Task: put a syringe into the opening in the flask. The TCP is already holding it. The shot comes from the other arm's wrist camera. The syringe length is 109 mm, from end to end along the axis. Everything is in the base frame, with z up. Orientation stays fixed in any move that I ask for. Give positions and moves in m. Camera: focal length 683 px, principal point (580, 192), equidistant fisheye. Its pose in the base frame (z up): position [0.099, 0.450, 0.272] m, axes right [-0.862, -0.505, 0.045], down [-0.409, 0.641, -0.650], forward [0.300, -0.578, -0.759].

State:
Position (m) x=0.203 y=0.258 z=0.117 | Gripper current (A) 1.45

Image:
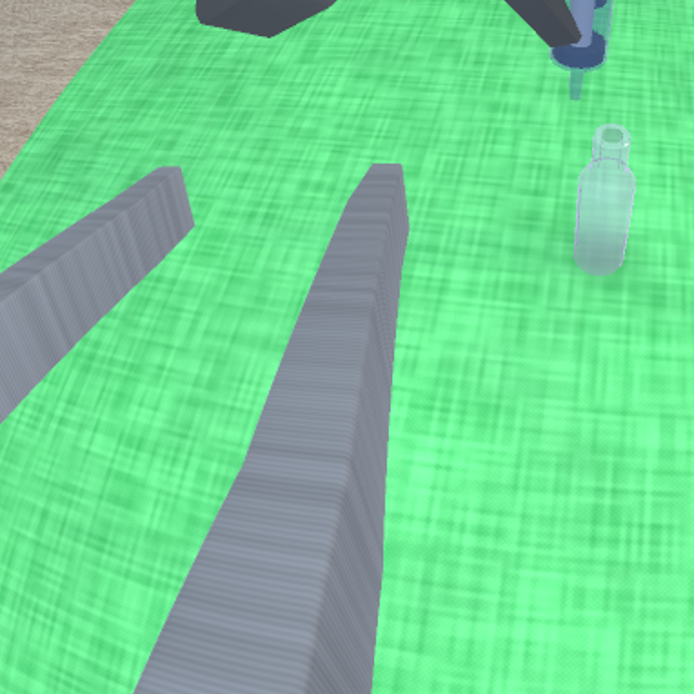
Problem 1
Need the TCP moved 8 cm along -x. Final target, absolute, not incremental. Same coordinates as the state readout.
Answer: x=0.123 y=0.258 z=0.117

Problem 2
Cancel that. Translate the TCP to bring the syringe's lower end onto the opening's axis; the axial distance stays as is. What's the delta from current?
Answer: x=-0.024 y=0.011 z=0.000
